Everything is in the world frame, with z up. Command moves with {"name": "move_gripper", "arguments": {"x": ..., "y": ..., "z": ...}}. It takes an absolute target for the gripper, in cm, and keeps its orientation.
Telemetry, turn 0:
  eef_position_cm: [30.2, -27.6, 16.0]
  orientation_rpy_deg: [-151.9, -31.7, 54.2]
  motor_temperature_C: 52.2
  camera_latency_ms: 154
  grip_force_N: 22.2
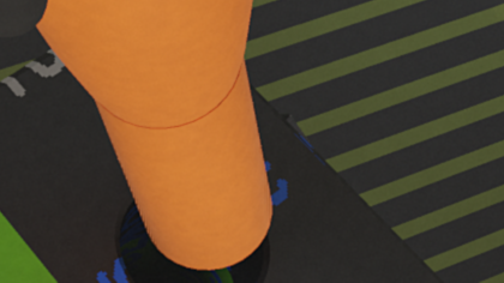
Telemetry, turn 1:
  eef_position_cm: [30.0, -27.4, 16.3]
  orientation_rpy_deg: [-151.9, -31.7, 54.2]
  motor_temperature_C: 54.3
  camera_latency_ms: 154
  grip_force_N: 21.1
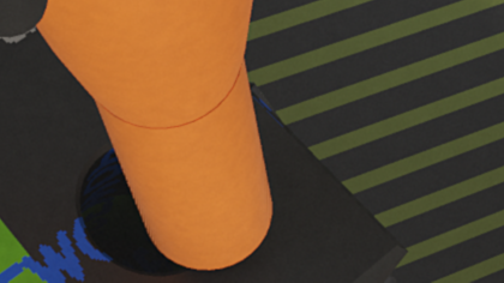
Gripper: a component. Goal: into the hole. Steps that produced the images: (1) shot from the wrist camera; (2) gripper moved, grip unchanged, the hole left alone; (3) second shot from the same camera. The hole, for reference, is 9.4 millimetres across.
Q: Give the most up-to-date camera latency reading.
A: 154 ms
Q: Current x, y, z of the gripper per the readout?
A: [30.0, -27.4, 16.3]
